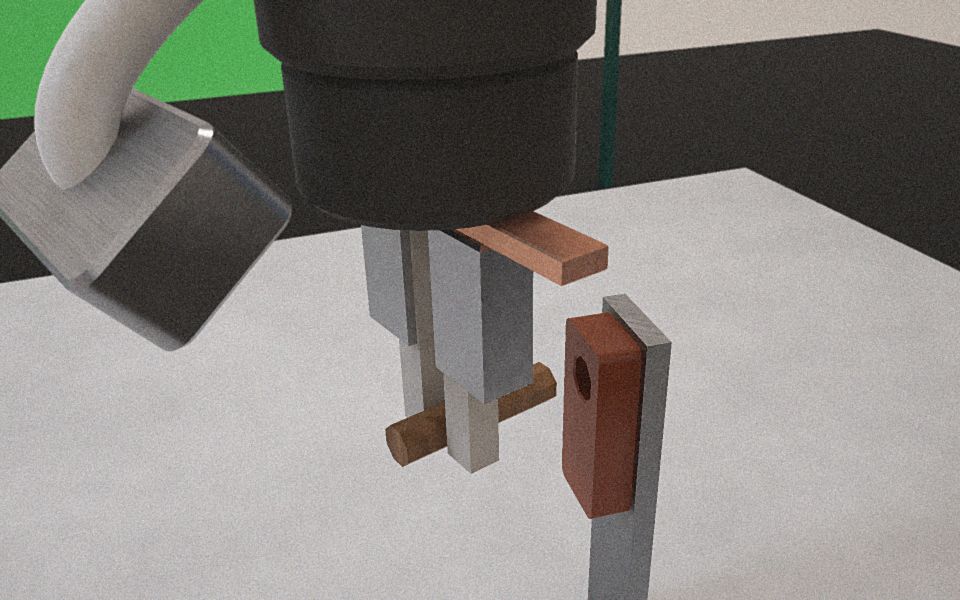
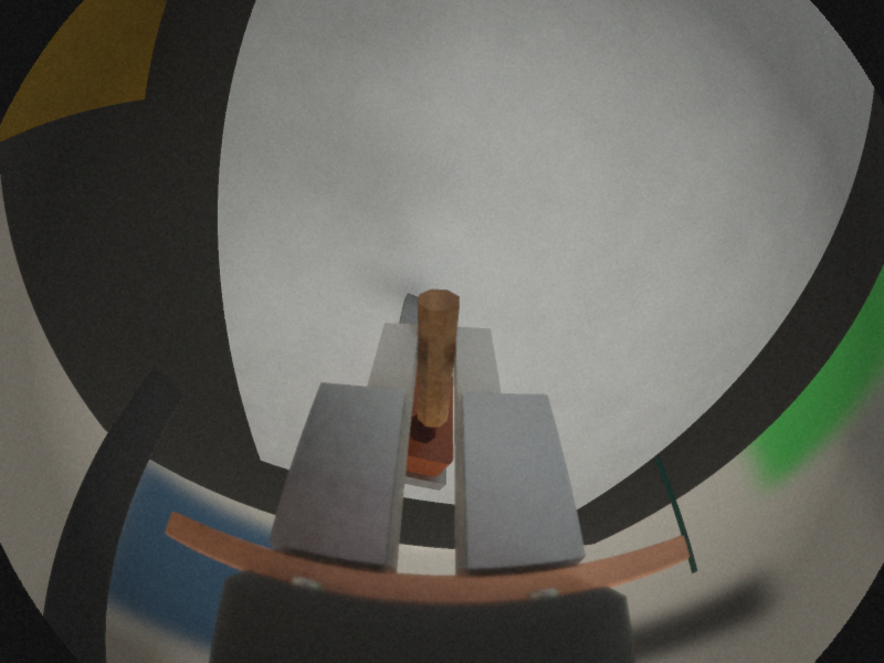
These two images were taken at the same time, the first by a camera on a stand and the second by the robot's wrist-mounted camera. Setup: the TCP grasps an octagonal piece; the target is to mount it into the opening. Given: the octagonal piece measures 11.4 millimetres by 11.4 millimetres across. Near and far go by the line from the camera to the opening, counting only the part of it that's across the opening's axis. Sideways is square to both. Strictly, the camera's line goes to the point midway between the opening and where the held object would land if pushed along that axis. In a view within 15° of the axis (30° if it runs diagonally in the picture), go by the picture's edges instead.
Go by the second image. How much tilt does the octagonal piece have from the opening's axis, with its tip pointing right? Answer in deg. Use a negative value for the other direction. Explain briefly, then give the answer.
Tip at (432, 415)
50 mm back along its center line: (438, 305)
If it were straight, that would be at (498, 318)
The difference has a component of 56.2 px left
At about 3.52 px/mm, that's 56.2 / 3.52 = 16.0 mm
Its rear end leans asin(16.0 / 50) = 19° that way, so its tip points right
Final answer: 19
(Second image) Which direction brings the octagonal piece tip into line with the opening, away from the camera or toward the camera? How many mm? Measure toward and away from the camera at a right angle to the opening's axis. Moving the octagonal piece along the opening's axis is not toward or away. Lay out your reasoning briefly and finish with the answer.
The second image: tip at (432, 415), opening at (421, 428)
The first image: tip at (544, 381), opening at (581, 378)
Let g be the gap along the axis, d the offset away from the second image's camera, and s the offset to the right in the second image
s ≈ 0.8 mm
In the second image it looks 6.7 mm out along the axis: 0.62 g + 0.79 d = 6.7
In the first image it looks 11.2 mm out along the axis: 0.95 g + 0.28 d + 0.17 s = 11.2
Solving: g = 11.9 mm, d = -0.9 mm
Final answer: away, 0.9 mm
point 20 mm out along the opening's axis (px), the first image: (519, 389)
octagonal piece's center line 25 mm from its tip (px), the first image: (477, 410)
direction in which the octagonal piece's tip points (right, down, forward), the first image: [0.81, -0.29, 0.51]
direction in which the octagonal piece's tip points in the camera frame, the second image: [-0.06, 0.79, 0.61]
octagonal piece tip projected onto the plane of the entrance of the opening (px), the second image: (422, 430)
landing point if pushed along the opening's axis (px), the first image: (581, 374)
